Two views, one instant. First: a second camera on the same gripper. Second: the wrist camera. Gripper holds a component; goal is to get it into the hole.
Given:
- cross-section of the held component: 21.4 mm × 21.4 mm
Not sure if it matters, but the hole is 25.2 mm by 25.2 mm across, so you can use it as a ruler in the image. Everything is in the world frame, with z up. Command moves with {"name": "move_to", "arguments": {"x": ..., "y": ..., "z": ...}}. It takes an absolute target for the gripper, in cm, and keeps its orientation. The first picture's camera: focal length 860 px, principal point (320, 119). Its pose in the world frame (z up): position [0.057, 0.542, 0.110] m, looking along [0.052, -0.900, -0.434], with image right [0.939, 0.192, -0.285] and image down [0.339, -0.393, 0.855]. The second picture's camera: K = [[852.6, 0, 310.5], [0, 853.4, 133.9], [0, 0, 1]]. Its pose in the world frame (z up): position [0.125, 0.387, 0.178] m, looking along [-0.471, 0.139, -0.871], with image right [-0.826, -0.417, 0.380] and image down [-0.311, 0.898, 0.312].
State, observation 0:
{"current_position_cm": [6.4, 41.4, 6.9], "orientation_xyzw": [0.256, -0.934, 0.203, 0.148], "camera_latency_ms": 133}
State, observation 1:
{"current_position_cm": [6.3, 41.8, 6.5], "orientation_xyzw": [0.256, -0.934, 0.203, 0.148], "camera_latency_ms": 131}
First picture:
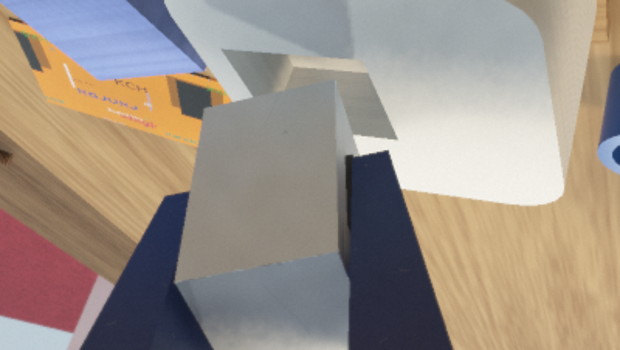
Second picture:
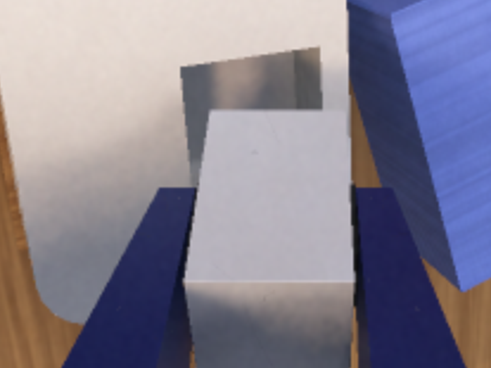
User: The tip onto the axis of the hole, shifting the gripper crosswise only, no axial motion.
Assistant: {"name": "move_to", "arguments": {"x": 6.4, "y": 41.6, "z": 6.5}}

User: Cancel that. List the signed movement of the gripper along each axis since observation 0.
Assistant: [-0.1, 0.4, -0.4]

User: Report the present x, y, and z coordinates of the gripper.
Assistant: [6.3, 41.8, 6.5]
